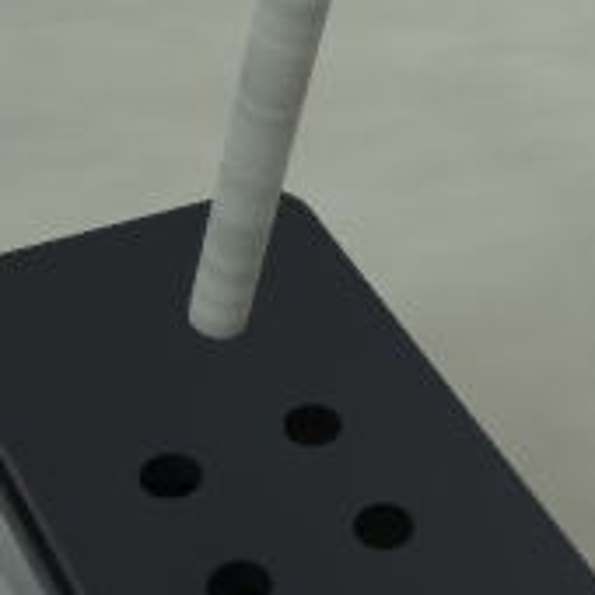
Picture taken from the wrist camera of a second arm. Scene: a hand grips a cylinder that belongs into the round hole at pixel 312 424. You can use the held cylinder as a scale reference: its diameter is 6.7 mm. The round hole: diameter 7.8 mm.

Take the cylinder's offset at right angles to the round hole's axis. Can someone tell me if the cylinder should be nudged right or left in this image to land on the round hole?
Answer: It should be nudged right.
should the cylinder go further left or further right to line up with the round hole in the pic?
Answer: further right
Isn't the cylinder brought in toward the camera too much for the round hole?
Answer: Yes
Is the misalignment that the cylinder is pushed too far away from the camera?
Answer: No
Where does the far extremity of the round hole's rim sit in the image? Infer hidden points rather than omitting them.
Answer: (311, 403)
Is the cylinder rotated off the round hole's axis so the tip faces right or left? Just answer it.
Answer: Left
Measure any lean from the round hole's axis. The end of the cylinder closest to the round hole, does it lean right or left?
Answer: It leans left.
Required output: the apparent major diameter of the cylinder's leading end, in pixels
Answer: 51 px
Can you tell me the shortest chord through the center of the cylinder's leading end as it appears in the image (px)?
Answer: 35 px
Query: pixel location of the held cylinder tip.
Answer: (217, 318)
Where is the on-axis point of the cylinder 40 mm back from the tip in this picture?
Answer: (280, 56)
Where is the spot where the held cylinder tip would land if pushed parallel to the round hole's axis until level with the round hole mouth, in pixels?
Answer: (225, 444)
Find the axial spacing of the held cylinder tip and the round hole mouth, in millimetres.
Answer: 23 mm
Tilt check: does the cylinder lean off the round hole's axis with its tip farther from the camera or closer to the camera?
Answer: Farther
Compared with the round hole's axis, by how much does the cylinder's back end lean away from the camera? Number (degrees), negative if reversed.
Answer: -4
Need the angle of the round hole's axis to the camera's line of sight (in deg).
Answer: 42 degrees
